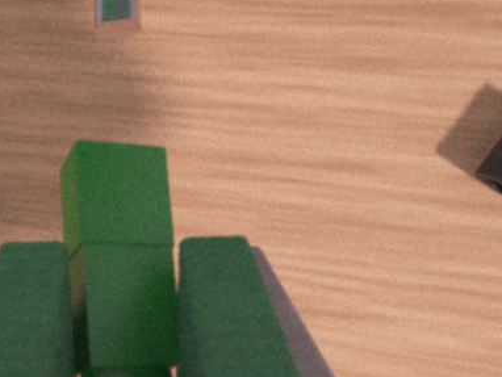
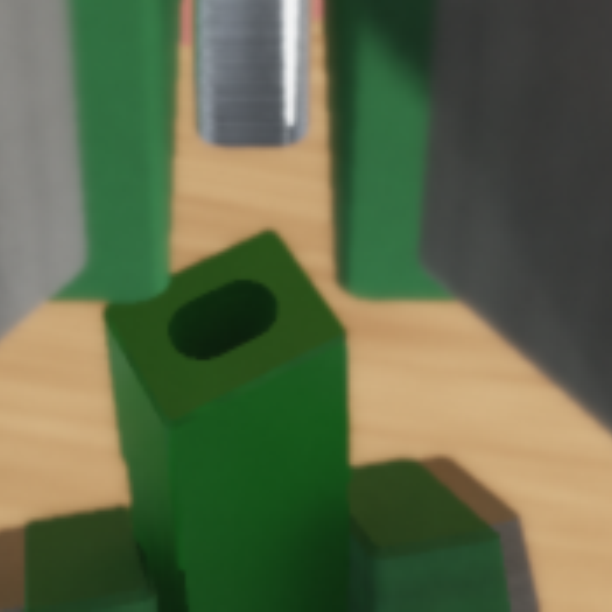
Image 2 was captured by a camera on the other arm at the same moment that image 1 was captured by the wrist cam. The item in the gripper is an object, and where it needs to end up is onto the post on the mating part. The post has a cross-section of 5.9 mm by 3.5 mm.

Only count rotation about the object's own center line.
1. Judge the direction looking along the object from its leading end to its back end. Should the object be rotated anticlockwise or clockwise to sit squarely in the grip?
Clockwise

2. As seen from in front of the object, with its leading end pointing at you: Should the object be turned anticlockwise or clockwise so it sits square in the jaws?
Clockwise

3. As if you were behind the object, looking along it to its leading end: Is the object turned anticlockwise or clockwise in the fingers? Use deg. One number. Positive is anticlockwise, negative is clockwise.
-18

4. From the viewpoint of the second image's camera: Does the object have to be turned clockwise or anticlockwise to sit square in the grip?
Clockwise
